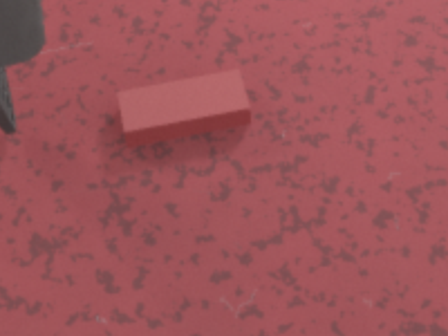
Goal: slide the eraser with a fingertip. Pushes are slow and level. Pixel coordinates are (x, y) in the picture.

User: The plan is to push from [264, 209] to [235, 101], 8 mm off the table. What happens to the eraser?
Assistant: It slides, and turns counterclockwise by about 20° (seen from above).
